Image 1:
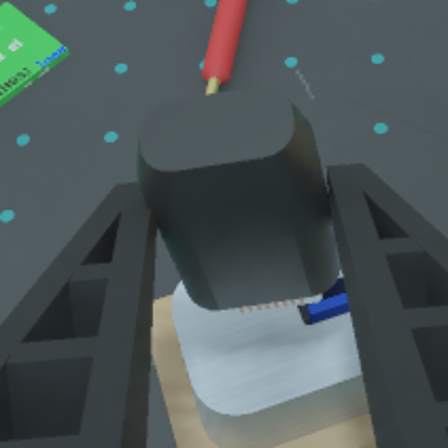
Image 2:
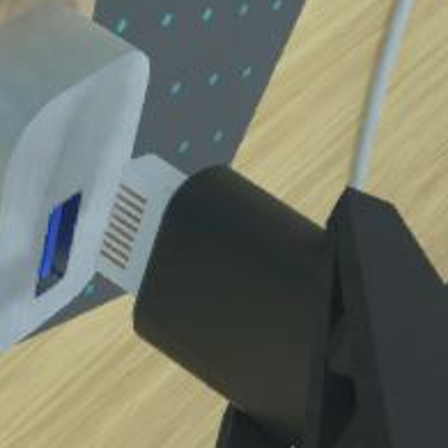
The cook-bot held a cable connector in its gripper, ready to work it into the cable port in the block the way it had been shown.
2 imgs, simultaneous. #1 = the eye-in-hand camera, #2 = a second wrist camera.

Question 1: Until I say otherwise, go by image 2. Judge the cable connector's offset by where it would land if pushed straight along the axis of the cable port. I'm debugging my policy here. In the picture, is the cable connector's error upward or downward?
Upward
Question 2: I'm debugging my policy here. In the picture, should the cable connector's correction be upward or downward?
Downward
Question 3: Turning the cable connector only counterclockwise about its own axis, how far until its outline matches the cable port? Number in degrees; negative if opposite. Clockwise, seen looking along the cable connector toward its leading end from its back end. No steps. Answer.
13
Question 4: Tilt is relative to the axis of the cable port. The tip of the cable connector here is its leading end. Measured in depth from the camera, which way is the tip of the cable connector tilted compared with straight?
Away from the camera
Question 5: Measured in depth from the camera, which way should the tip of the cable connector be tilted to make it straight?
Toward the camera
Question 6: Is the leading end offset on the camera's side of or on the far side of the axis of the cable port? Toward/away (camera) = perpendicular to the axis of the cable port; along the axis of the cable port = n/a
Camera's side
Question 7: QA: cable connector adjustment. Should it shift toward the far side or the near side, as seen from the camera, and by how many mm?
Far side, 7.3 mm
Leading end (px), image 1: (271, 291)
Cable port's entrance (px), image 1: (345, 294)
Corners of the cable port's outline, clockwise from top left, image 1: (292, 293), (384, 262), (399, 295), (304, 327)
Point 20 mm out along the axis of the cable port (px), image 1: (337, 206)
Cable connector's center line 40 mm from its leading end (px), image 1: (220, 138)
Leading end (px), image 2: (123, 211)
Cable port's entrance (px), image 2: (57, 245)
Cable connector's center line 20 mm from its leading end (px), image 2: (272, 313)
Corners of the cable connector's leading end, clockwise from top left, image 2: (123, 159), (155, 151), (122, 259), (90, 269)
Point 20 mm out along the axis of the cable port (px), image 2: (207, 345)
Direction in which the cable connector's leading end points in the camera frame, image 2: [-0.78, -0.53, 0.33]
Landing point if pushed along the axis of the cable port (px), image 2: (70, 176)
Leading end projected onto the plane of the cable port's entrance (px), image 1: (275, 319)
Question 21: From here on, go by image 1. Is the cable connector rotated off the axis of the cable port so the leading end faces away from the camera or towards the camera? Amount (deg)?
Away, 8 degrees
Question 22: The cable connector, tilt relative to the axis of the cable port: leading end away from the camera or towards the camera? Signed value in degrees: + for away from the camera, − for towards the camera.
8
